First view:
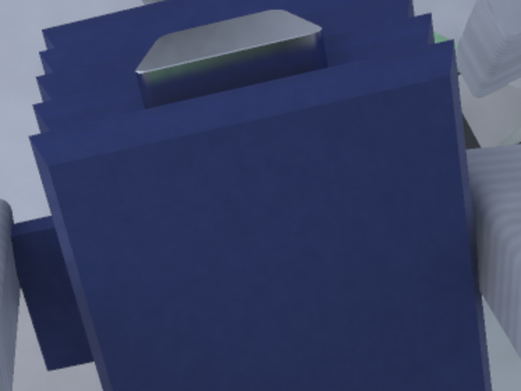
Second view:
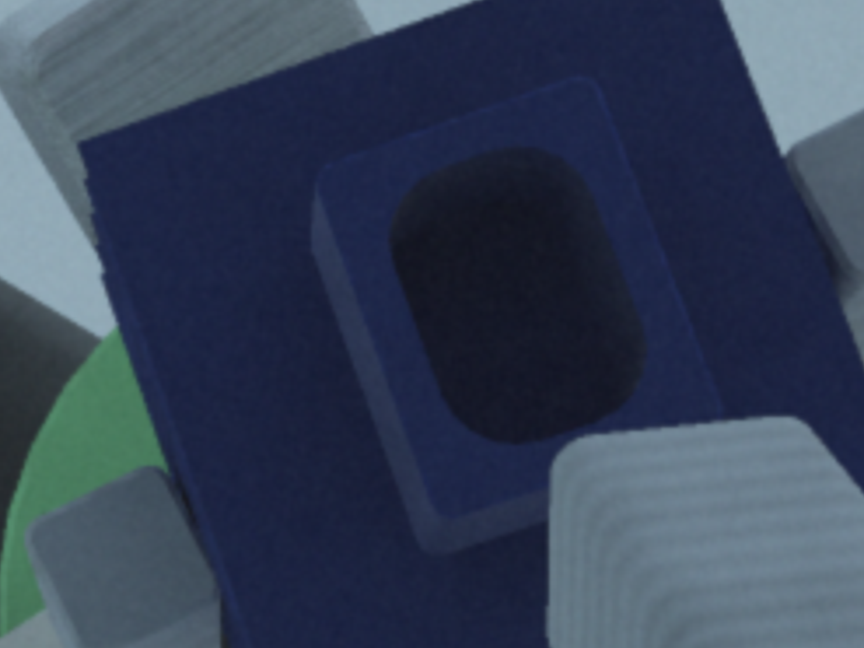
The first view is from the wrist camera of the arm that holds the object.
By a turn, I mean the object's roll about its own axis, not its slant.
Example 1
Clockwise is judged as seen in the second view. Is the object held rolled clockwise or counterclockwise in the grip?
Clockwise
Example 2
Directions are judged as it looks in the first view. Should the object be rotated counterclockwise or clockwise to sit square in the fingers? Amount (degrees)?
Clockwise, 7.6°
